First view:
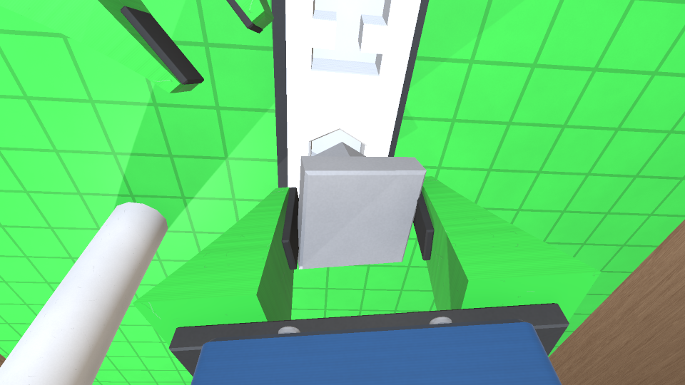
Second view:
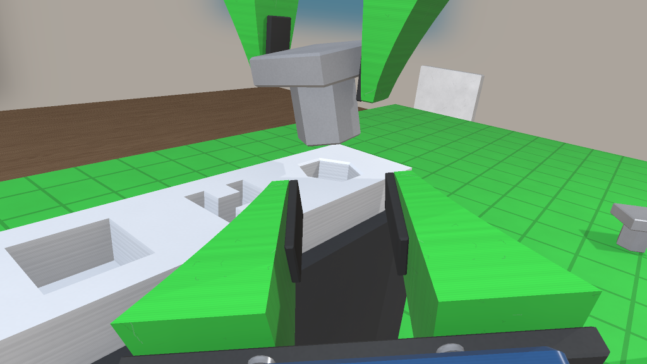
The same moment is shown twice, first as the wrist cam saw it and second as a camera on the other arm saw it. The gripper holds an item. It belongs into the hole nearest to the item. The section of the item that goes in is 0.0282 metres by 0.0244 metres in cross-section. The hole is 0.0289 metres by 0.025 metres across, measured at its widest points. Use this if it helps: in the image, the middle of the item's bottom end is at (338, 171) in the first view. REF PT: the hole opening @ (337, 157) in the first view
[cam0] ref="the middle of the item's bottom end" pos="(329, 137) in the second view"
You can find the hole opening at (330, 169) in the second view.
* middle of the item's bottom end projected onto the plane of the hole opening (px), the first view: (337, 152)
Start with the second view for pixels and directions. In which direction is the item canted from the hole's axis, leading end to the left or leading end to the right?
right
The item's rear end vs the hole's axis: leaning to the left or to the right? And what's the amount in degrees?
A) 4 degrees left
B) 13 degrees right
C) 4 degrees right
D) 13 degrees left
D
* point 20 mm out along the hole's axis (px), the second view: (334, 126)
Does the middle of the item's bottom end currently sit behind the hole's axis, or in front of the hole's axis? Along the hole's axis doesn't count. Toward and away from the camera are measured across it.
in front
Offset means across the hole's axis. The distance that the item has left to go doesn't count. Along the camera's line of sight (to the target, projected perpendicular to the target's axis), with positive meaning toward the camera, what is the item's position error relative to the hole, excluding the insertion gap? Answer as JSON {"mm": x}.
{"mm": 2.5}
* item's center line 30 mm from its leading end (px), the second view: (319, 67)
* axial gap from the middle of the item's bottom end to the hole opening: 15.5 mm
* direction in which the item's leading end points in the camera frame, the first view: [-0.21, -0.52, 0.83]
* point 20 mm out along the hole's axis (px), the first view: (337, 183)
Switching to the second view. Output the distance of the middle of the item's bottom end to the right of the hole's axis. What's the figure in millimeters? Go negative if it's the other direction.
-2.0
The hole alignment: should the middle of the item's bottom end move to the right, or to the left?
right
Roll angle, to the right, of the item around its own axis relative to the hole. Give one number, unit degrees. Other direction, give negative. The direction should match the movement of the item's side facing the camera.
-2
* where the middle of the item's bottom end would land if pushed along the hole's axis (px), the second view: (325, 170)
